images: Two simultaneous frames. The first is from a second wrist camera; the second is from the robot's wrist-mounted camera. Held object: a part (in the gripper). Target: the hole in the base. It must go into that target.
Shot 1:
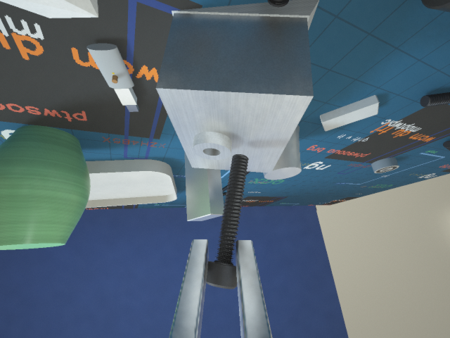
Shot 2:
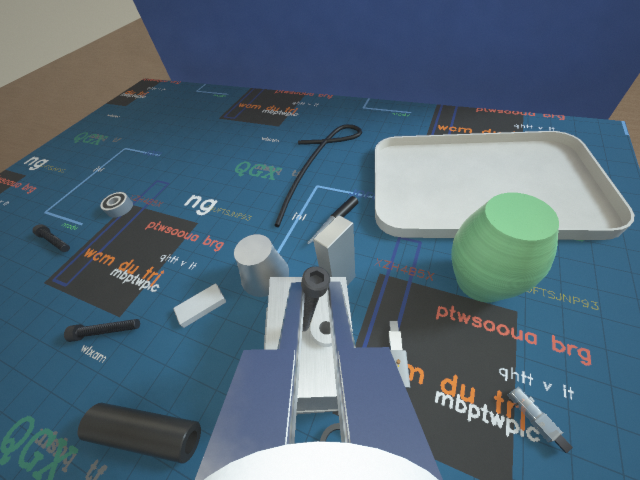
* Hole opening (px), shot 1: (211, 152)
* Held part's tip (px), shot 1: (240, 157)
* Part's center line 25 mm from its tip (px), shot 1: (234, 198)
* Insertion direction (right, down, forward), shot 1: [0.08, -0.93, 0.35]
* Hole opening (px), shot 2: (326, 327)
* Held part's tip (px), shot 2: (302, 325)
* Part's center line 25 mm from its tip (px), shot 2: (307, 310)
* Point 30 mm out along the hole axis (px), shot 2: (330, 309)
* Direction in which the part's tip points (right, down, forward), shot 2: [-0.16, 0.61, 0.78]
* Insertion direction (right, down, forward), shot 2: [-0.07, 0.63, 0.77]
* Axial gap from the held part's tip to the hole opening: 2 mm
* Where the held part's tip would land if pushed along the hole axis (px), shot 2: (302, 326)
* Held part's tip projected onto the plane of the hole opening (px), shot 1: (240, 155)
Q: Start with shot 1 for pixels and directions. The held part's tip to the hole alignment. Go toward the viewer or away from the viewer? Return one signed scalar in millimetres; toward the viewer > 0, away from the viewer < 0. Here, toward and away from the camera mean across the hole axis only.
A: 1
